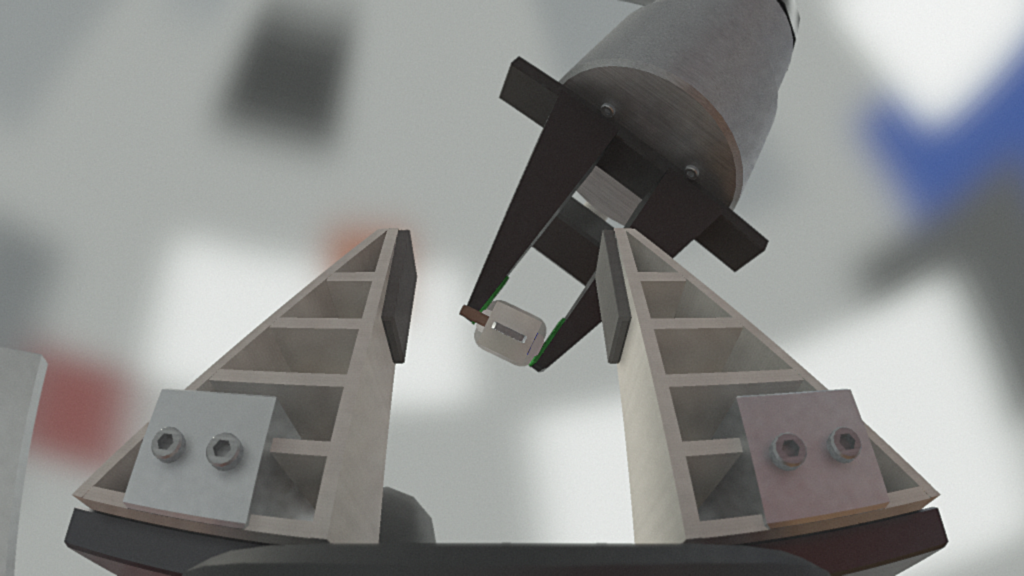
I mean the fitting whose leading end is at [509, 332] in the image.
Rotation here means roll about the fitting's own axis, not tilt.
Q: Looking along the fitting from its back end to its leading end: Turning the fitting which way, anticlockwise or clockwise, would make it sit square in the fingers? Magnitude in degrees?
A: anticlockwise, 11°
